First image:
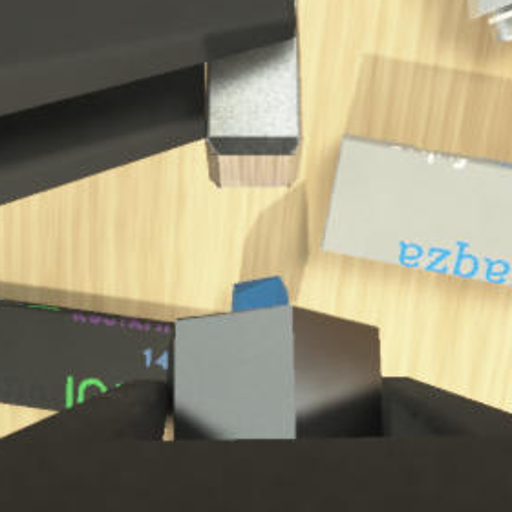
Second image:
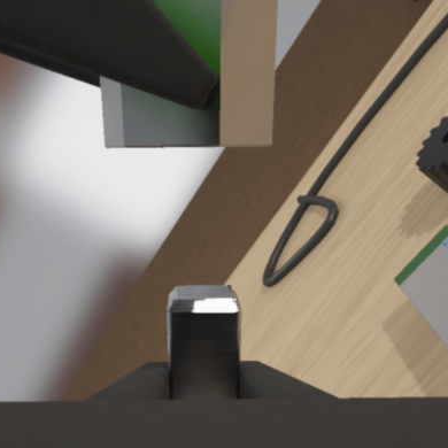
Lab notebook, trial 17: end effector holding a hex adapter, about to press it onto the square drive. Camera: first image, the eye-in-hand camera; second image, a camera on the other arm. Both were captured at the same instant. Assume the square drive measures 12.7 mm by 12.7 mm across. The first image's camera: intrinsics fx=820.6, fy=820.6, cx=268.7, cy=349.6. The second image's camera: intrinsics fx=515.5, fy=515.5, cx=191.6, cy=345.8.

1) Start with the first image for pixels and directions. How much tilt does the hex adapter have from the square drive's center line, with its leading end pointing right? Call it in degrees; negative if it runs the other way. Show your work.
Leading end at (268, 337)
10 mm back along its center line: (269, 417)
If it were straight, that would be at (269, 417)
The difference has a component of 0.0 px right
At about 8.27 px/mm, that's 0.0 / 8.27 = 0.0 mm
Its rear end leans asin(0.0 / 10) = 0° that way
Answer: 0

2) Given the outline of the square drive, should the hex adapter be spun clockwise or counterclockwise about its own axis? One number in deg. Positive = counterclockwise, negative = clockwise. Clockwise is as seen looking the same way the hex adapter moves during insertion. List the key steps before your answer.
Across its leading end, its midline runs from (170, 334) to (362, 341)
Matched to the square drive, that would run from (171, 338) to (365, 336)
So it's rolled about 10° clockwise
Answer: 10

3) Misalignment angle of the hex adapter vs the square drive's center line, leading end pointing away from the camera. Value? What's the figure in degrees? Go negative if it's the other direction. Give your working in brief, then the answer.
Leading end at (268, 337)
10 mm back along its center line: (269, 417)
If it were straight, that would be at (269, 417)
The difference has a component of 0.0 px toward the camera
At about 1.45 px/mm, that's 0.0 / 1.45 = 0.0 mm
Its rear end leans asin(0.0 / 10) = 0° that way
Answer: 0

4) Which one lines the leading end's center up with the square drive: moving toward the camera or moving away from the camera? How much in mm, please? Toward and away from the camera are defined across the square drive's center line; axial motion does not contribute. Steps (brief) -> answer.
The first image: leading end at (268, 337), square drive at (254, 171)
The second image: leading end at (186, 147), square drive at (203, 291)
Let g be the gap along the axis, d the offset away from the first image's camera, and s the offset to the right in the first image
s ≈ 1.5 mm
In the first image it looks 20.1 mm out along the axis: 0.89 g + 0.45 d = 20.1
In the second image it looks -2.8 mm across the axis (right is positive): 1.0 d - 0.04 s = -2.8
Solving: g = 24.0 mm, d = -2.7 mm
Answer: Away, 2.7 mm

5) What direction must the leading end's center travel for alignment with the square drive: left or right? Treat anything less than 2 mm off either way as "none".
none
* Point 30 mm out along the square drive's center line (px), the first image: (257, 389)
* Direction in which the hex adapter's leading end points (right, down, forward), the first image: [-0.02, -0.97, 0.25]
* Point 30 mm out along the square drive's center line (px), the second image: (203, 106)
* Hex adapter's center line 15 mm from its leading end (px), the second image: (184, 42)
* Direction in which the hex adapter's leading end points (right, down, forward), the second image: [0.01, 0.93, 0.36]
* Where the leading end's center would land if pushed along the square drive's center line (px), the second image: (188, 290)
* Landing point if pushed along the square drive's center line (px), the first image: (265, 162)
